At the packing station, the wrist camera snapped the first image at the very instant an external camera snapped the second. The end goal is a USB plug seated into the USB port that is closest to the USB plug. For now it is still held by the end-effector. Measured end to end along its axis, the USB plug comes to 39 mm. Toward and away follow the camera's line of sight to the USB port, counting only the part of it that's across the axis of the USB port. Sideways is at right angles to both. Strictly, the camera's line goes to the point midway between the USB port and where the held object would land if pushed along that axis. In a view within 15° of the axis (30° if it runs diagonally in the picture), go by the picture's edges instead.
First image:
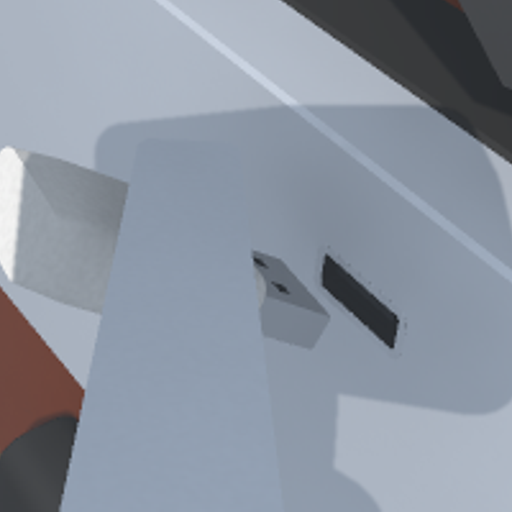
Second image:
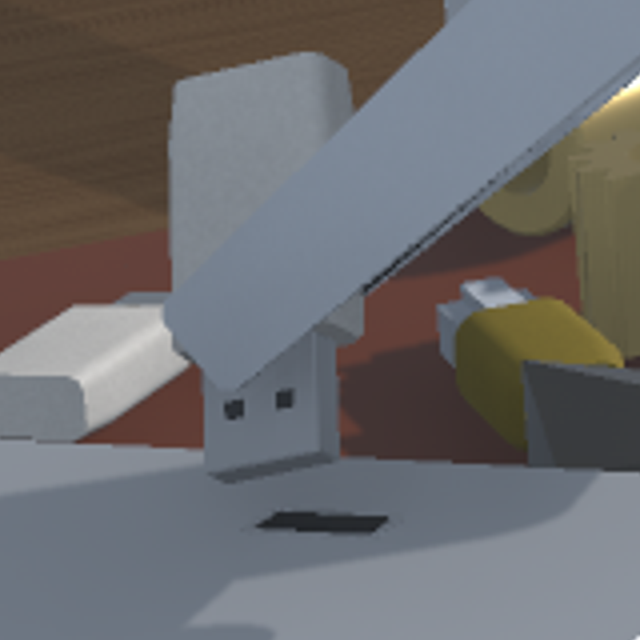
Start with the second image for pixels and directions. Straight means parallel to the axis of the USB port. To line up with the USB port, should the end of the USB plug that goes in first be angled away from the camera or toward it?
away
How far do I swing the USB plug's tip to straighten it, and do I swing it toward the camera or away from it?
35°, away from the camera
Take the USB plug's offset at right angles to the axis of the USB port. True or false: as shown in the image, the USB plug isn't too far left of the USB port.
False
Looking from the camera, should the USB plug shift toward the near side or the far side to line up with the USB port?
Near side
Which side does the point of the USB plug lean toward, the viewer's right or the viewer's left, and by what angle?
The viewer's left, 4°
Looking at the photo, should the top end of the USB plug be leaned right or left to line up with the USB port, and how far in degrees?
Left, 4°
